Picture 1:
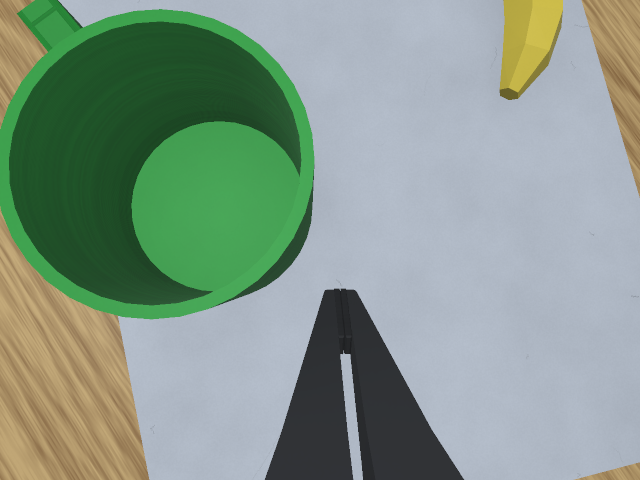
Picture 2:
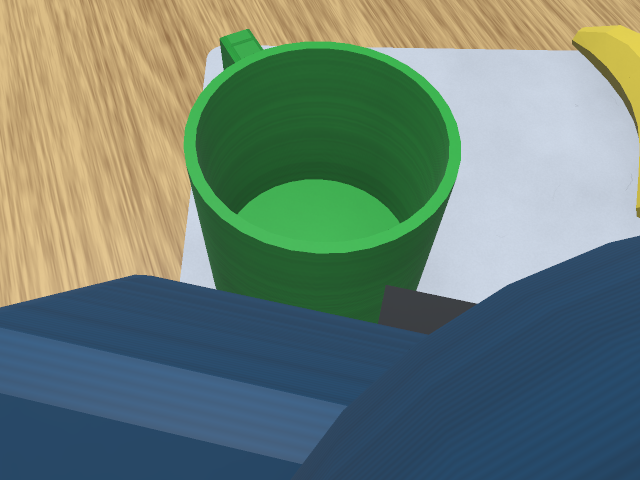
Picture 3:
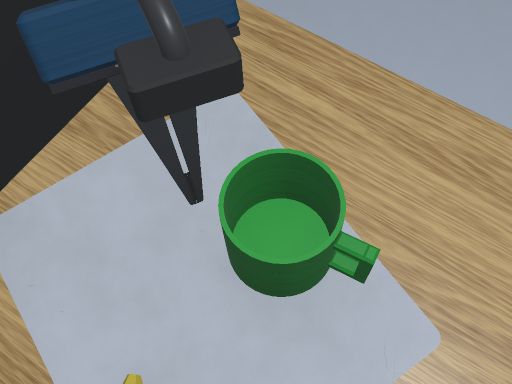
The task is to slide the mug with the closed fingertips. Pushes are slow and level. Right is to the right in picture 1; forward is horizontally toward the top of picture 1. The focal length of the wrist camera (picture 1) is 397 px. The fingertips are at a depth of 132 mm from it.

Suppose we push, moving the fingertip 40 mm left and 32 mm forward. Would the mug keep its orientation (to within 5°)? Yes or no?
Yes

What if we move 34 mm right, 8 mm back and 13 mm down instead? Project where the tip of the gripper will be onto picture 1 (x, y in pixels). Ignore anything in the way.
(429, 316)

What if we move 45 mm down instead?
(331, 290)

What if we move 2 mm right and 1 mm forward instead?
(345, 293)

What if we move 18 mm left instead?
(284, 296)

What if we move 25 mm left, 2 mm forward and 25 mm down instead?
(270, 288)
